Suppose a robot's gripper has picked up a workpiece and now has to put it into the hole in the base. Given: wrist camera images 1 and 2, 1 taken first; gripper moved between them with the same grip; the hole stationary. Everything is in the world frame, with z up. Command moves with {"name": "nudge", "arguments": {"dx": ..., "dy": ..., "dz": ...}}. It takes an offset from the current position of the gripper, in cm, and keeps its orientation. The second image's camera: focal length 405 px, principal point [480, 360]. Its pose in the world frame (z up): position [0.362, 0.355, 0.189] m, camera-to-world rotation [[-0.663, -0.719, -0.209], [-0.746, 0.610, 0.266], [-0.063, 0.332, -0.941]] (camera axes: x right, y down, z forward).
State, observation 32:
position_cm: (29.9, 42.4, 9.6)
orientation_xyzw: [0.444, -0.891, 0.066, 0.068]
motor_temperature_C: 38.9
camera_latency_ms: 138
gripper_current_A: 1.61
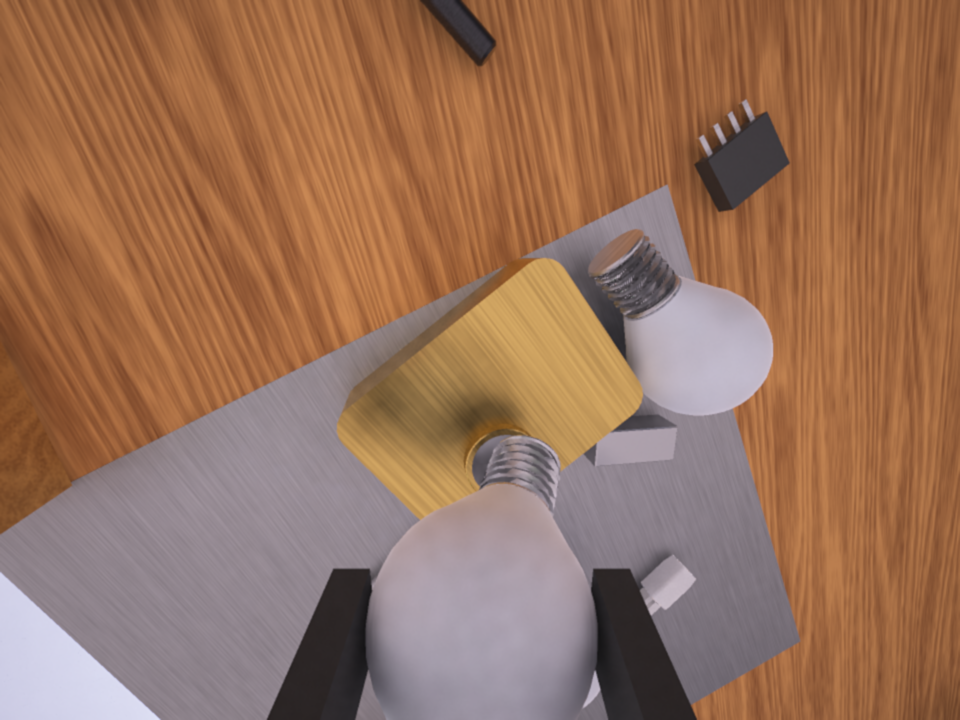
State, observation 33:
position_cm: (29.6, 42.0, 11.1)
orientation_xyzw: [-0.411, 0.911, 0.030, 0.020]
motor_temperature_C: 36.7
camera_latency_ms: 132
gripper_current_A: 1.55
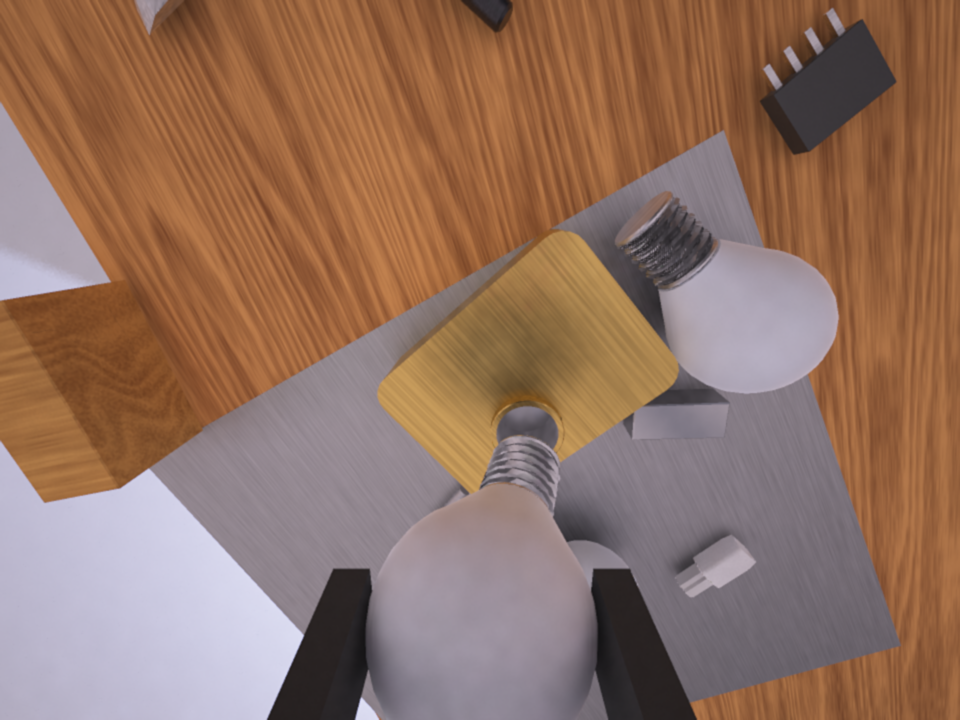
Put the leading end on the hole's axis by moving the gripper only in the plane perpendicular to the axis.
{"name": "nudge", "arguments": {"dx": -0.2, "dy": 0.0, "dz": 0.0}}
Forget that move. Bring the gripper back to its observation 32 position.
{"name": "nudge", "arguments": {"dx": 0.3, "dy": 0.4, "dz": -1.5}}
